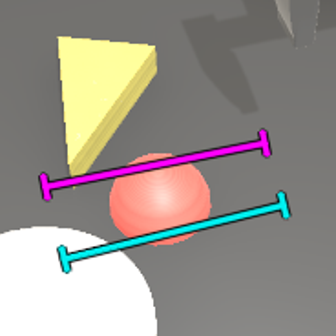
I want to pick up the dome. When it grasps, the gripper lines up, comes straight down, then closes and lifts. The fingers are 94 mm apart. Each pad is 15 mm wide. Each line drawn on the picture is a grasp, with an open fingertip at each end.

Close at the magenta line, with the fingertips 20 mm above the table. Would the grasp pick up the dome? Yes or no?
No
